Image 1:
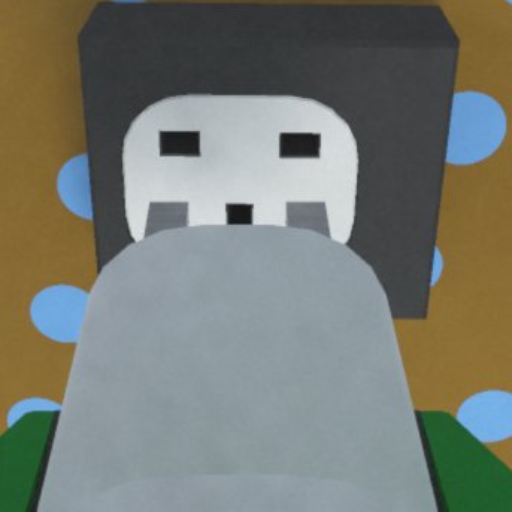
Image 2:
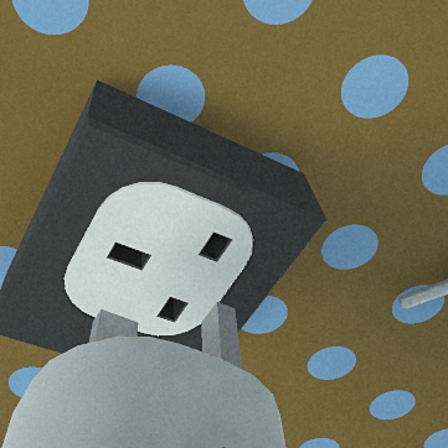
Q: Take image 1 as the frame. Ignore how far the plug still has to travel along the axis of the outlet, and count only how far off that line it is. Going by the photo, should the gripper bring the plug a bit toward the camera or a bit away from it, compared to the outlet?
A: A bit toward the camera, 1.8 mm.
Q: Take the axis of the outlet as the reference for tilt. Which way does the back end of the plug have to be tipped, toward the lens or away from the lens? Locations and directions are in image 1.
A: Toward the lens
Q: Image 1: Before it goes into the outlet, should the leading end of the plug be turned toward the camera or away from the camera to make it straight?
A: away
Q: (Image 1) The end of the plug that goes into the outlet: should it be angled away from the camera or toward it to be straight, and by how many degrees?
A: Away from the camera, 2°
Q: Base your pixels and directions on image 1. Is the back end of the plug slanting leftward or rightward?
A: It slants rightward.
